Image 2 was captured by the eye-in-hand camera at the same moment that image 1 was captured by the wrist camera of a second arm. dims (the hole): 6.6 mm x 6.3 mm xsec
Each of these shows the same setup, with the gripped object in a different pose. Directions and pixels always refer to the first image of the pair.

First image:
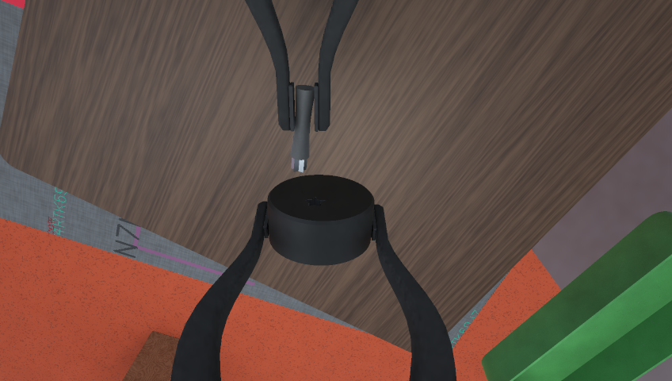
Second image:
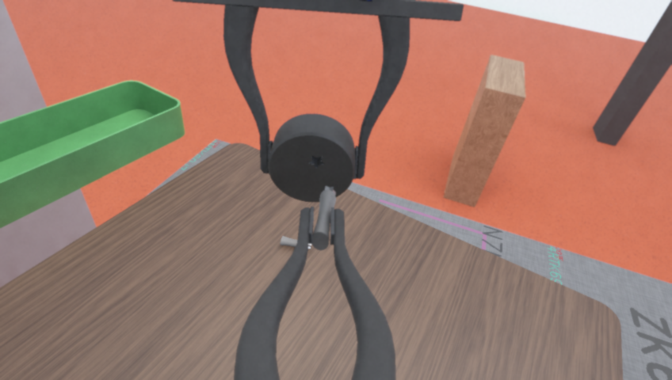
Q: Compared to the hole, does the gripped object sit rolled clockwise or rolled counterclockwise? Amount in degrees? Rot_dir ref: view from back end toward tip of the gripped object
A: counterclockwise, 2°
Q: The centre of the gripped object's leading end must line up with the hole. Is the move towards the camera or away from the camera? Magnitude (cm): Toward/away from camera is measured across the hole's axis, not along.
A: towards, 0.86 cm
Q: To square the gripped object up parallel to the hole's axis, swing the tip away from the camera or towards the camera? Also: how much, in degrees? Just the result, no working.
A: away, 2°
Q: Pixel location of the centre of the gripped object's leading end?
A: (298, 169)

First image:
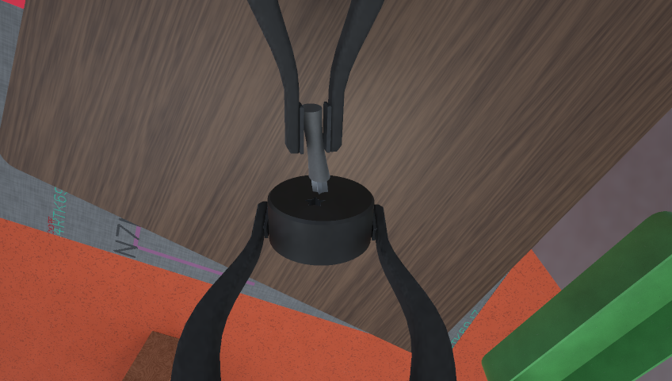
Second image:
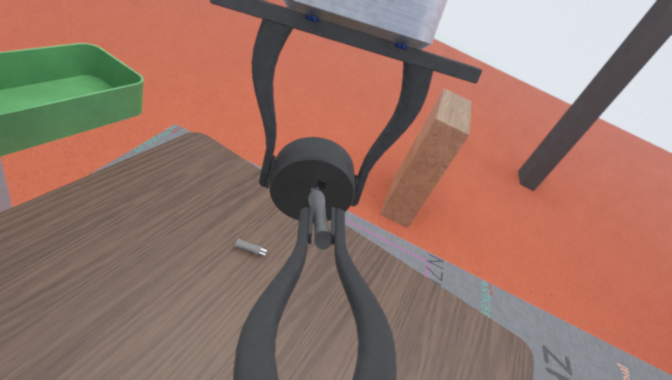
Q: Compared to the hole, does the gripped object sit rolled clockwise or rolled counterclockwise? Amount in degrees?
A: counterclockwise, 20°
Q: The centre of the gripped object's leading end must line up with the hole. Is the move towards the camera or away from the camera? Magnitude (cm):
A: 0.00 cm
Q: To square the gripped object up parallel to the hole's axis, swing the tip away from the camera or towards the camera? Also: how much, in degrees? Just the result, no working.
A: towards, 2°
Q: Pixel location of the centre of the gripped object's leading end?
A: (321, 190)

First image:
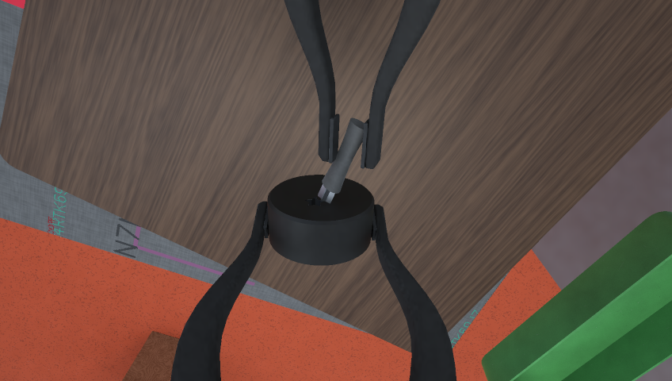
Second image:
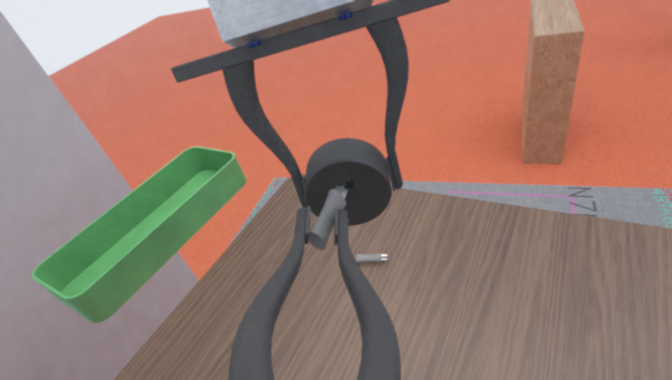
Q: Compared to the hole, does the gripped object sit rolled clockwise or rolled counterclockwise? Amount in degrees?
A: counterclockwise, 7°
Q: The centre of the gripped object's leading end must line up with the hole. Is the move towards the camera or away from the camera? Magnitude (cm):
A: towards, 0.01 cm
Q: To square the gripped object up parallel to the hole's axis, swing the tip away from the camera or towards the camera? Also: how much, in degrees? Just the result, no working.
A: away, 1°
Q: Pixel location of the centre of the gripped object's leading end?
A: (324, 199)

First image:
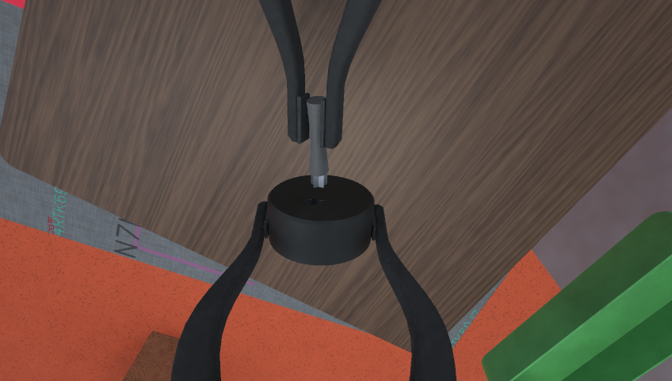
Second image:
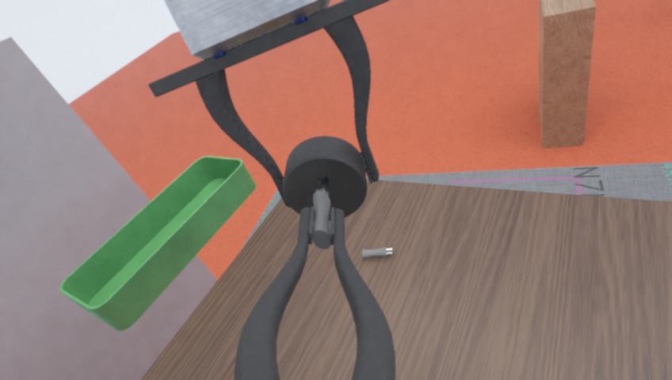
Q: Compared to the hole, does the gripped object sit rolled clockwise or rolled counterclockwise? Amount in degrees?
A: clockwise, 3°
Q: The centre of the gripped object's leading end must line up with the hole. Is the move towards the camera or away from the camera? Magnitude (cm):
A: towards, 0.01 cm
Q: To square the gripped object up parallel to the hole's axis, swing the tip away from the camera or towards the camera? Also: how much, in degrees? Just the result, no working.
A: towards, 1°
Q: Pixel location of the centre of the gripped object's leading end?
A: (319, 184)
